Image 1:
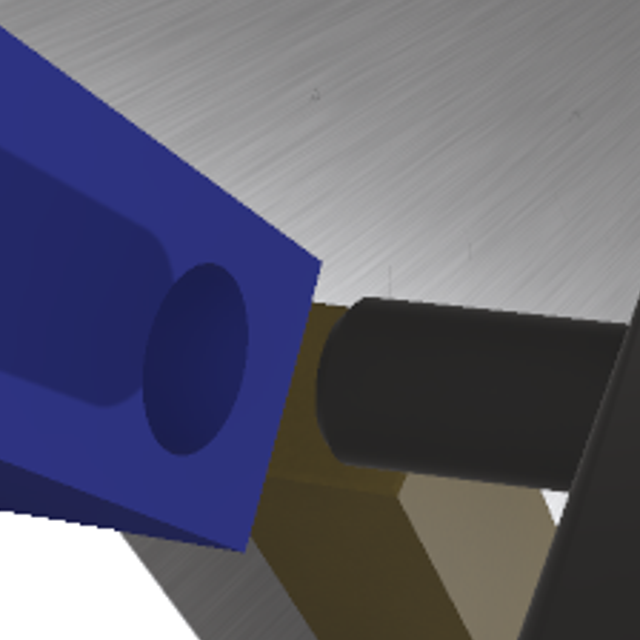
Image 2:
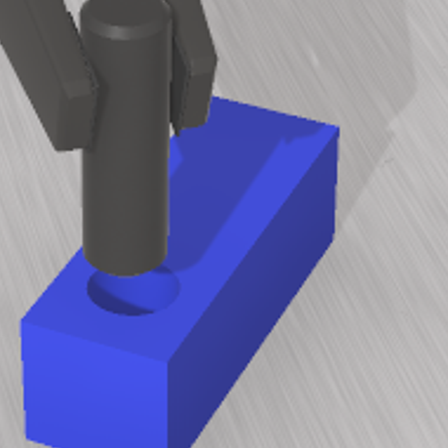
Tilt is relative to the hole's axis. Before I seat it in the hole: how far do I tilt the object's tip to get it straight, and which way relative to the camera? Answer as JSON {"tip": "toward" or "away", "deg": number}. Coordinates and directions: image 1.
{"tip": "away", "deg": 3}

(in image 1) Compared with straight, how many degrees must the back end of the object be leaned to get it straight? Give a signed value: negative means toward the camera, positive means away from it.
-3°

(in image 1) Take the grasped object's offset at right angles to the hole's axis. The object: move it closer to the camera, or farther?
Closer

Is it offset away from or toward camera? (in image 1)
Away

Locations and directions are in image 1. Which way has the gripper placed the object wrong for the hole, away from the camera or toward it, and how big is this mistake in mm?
Away from the camera, 5 mm.
